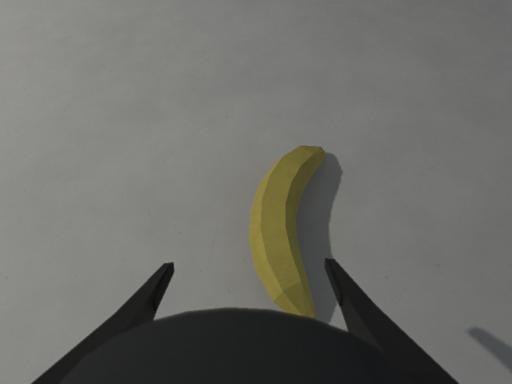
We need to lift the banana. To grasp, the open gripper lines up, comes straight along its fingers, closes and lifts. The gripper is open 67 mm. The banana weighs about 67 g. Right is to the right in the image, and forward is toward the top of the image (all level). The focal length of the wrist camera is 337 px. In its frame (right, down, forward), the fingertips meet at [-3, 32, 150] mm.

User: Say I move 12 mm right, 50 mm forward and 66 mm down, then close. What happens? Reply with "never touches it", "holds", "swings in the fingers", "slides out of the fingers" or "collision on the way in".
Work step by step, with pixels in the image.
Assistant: Open fingertips: [223, 231] and [320, 228]
Their height above the table: 8 mm
Way in: clear.
The fingers overlap it by 31 mm from their tips.
Width at the pads: 31 mm
Once gripped, the pads press on it head-on.
Weight: about 67 g
Center of mass: [283, 214]
The pads can hold that.
Answer: holds

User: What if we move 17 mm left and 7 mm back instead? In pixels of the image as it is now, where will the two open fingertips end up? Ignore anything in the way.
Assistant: [132, 282] and [286, 278]

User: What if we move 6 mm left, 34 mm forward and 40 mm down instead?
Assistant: [186, 237] and [298, 234]

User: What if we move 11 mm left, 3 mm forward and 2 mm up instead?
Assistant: [148, 259] and [299, 255]

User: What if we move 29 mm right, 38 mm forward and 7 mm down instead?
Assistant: [241, 201] and [369, 198]

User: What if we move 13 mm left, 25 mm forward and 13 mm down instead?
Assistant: [161, 229] and [291, 226]
